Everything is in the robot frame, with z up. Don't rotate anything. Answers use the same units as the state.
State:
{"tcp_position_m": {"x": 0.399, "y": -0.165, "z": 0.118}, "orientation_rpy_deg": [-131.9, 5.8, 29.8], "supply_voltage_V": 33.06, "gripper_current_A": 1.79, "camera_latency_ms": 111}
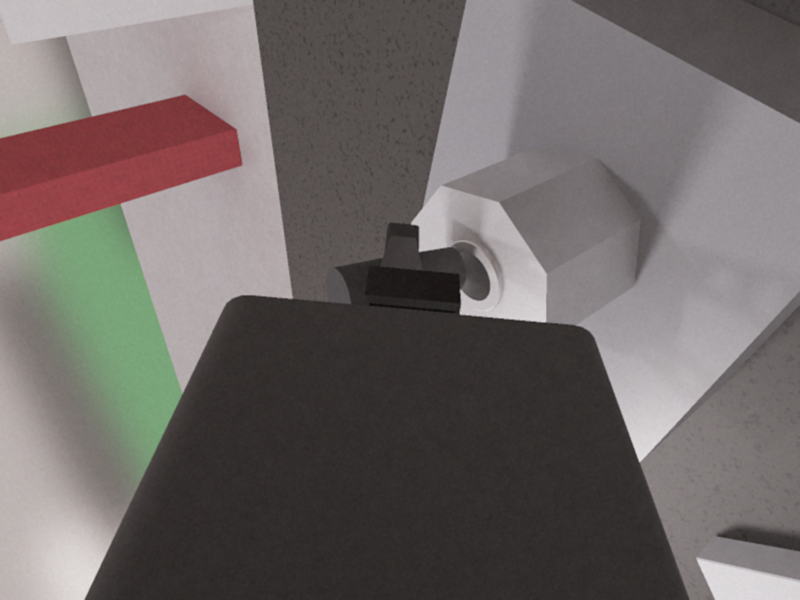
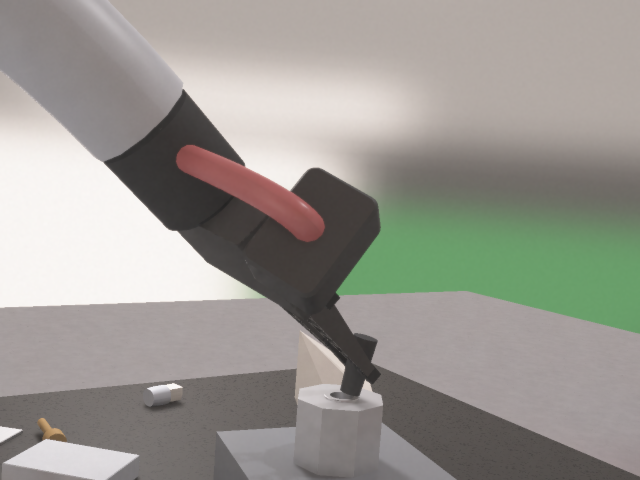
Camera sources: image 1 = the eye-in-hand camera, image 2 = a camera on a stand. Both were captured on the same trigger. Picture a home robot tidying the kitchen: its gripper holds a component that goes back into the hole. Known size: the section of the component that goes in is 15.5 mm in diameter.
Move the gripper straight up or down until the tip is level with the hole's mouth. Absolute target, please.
{"x": 0.399, "y": -0.165, "z": 0.117}

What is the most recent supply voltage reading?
33.06 V
